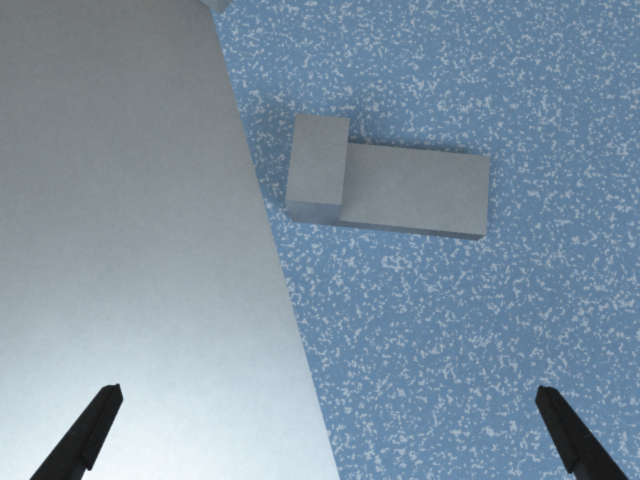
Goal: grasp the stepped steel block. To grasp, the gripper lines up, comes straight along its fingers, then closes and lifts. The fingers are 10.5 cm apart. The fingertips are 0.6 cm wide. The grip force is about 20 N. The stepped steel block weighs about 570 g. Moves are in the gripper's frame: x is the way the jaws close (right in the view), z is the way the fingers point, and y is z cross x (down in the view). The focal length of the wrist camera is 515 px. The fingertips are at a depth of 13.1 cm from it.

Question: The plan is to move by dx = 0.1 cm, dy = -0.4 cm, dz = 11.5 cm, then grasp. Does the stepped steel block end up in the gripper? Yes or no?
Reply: Yes

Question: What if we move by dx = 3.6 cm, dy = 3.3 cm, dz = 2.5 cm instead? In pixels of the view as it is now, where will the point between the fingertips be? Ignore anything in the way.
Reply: (440, 409)

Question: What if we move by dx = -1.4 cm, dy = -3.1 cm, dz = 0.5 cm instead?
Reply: (266, 279)

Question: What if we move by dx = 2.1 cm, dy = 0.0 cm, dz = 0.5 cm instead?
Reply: (407, 379)
